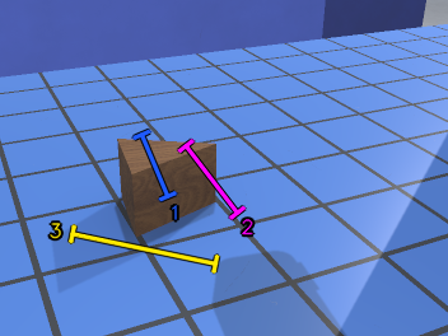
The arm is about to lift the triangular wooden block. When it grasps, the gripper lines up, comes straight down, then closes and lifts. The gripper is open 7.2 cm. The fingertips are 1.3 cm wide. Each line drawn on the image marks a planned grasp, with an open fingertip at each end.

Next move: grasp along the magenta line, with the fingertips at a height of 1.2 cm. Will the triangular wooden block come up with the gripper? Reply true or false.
true
